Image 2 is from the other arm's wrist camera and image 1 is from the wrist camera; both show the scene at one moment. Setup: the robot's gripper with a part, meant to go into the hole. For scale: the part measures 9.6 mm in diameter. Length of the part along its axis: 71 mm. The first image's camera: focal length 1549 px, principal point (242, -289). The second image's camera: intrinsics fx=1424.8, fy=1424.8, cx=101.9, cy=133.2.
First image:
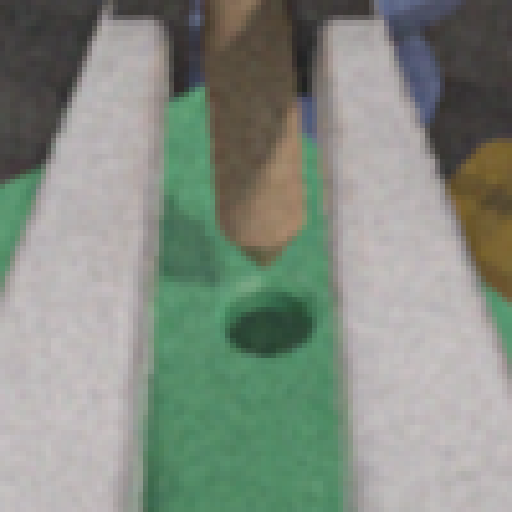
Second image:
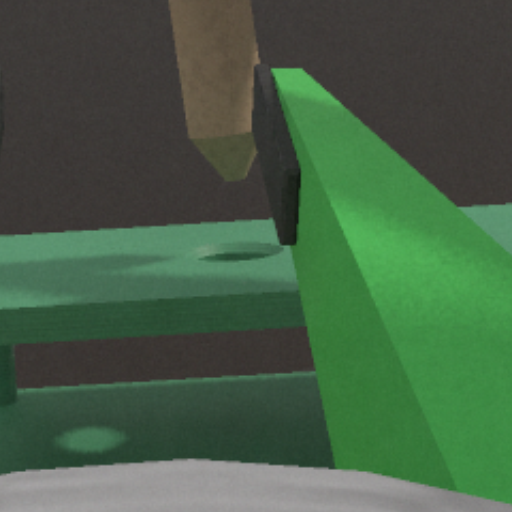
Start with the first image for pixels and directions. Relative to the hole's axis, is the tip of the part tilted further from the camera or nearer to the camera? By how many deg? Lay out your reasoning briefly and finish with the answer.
If it were straight, the part would be seen about 46° from end-on
It's seen about 51° from end-on
Its top leans 51 - 46 = 5° further from the camera, so its tip points nearer to the camera
=> Nearer, 5°
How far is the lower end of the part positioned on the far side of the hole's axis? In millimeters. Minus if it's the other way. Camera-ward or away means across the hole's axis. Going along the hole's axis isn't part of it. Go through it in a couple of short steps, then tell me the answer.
The first image: tip at (264, 260), hole at (267, 315)
The second image: tip at (235, 179), hole at (234, 251)
Let g be the gap along the axis, d the offset away from the first image's camera, and s the offset to the right in the first image
s ≈ -0.1 mm
In the first image it looks 5.5 mm out along the axis: 0.69 g + 0.72 d = 5.5
In the second image it looks 8.5 mm out along the axis: 0.98 g + 0.1 d + 0.16 s = 8.5
Solving: g = 8.8 mm, d = -0.8 mm
=> -0.8
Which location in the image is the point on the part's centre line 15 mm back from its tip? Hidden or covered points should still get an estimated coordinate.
(255, 143)
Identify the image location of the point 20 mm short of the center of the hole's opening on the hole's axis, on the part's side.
(260, 174)
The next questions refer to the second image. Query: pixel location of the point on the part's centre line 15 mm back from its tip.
(217, 55)
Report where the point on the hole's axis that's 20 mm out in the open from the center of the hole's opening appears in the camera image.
(224, 86)
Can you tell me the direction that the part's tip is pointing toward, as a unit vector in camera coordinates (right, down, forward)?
[0.15, 0.99, 0.07]
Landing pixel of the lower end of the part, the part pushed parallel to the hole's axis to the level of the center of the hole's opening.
(239, 251)
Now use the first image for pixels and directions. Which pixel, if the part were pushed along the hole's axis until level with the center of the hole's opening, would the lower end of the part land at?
(266, 321)
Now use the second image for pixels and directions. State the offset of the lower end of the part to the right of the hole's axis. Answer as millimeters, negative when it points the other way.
+0.6
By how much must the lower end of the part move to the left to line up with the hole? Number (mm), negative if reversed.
+0.6
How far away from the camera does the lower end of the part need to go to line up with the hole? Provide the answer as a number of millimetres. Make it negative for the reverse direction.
+0.5
